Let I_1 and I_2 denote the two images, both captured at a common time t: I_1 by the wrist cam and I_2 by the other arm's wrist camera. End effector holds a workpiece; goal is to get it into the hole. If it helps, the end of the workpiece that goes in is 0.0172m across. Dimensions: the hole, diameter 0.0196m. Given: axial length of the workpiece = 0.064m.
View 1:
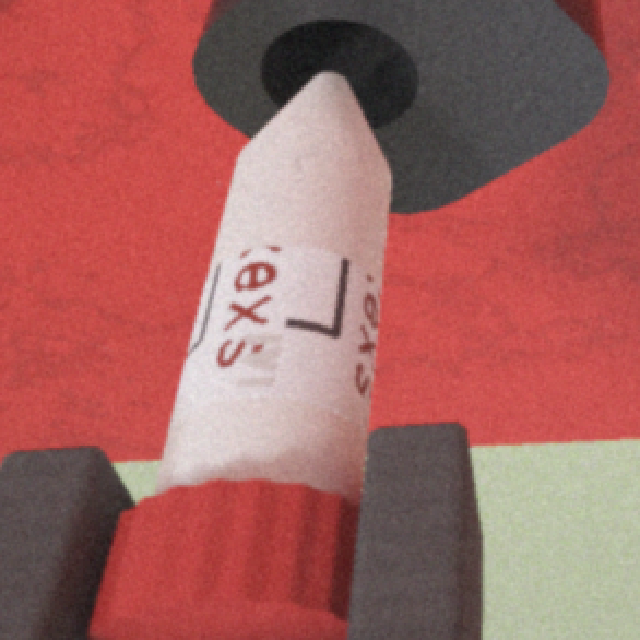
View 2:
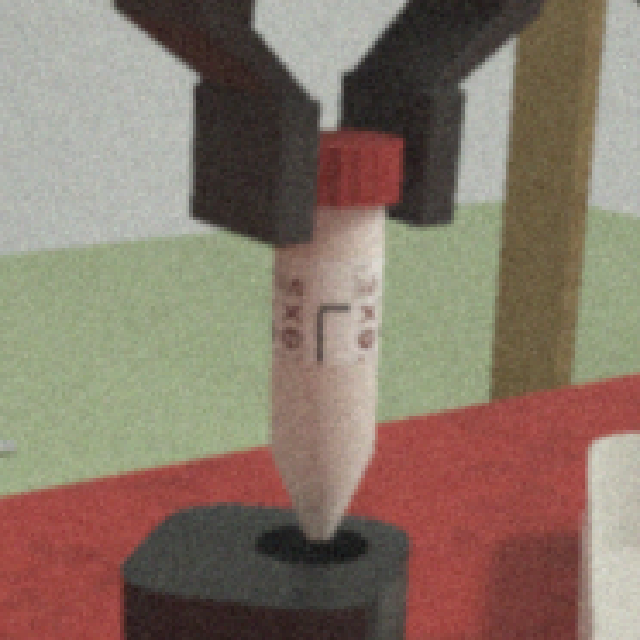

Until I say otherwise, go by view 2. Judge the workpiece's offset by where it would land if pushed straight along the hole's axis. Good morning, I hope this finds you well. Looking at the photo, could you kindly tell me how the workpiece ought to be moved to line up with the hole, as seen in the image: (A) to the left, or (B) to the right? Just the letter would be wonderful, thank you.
A
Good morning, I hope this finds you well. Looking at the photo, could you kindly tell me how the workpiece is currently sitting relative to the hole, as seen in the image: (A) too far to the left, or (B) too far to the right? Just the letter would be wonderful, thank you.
B
